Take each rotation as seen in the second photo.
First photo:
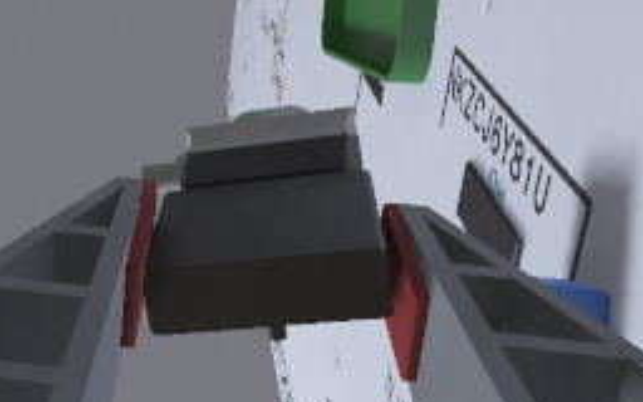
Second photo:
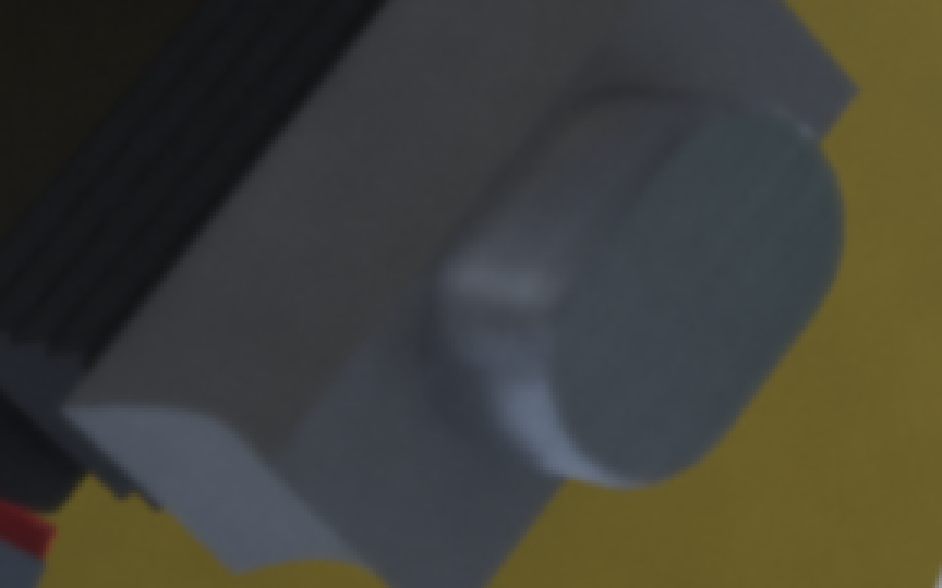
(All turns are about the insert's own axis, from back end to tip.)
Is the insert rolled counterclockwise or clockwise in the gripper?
clockwise
